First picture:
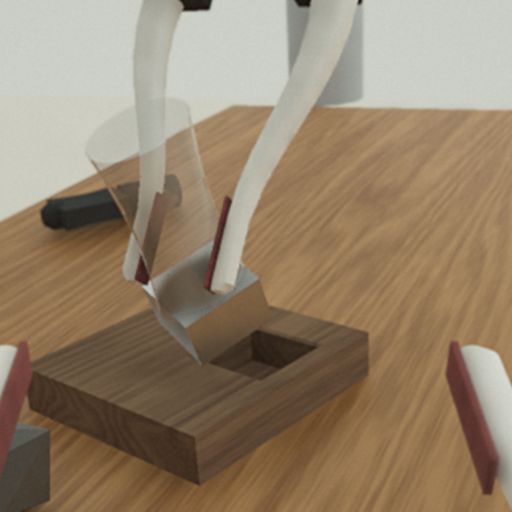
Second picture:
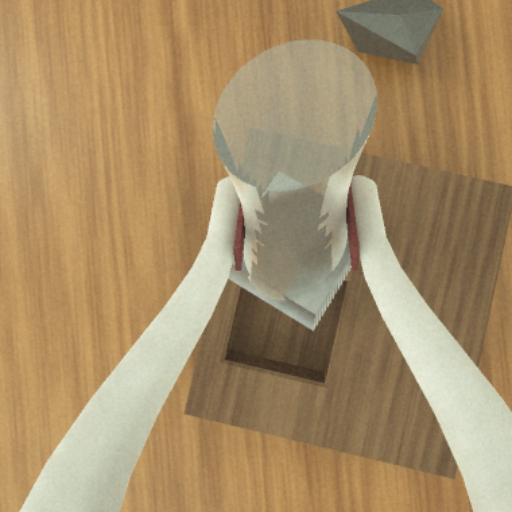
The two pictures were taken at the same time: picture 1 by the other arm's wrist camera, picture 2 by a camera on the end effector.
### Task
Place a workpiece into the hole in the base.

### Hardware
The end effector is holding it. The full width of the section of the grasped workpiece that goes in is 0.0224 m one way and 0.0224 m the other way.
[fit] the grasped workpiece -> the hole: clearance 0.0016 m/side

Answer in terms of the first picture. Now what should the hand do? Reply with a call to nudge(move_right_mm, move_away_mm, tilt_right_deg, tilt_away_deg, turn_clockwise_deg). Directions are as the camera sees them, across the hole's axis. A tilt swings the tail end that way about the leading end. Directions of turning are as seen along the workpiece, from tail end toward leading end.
nudge(10.1, 11.6, 13, 20, -19)
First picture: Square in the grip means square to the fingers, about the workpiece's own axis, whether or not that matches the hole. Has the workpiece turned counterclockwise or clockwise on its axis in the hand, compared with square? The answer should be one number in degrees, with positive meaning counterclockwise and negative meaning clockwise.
-31.7
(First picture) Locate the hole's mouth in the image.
x=255, y=350
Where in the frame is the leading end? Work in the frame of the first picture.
x=215, y=322
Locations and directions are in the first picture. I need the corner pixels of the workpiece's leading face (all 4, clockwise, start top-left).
x=163, y=325, x=227, y=283, x=270, y=320, x=203, y=365
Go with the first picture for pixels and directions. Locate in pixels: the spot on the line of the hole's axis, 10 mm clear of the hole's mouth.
x=253, y=317
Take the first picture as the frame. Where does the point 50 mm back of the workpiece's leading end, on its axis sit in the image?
x=153, y=168
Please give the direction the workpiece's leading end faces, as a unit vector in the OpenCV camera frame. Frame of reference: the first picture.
[0.26, 0.66, 0.70]
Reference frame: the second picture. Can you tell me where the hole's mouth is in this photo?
x=285, y=320
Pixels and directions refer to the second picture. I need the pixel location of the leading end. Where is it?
x=296, y=263
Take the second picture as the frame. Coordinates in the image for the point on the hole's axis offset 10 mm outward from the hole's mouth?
x=284, y=328
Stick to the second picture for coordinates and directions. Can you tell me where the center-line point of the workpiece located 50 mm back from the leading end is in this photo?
x=295, y=150
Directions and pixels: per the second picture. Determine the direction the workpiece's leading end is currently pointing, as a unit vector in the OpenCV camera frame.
[0.00, 0.44, 0.90]
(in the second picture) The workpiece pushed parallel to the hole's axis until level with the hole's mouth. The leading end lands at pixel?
x=297, y=259
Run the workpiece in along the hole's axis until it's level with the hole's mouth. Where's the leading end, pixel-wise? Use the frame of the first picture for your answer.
x=219, y=371
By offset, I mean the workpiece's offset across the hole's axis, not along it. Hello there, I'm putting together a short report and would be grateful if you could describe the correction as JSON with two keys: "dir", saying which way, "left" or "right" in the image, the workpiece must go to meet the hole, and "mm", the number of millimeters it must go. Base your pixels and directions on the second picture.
{"dir": "left", "mm": 3}
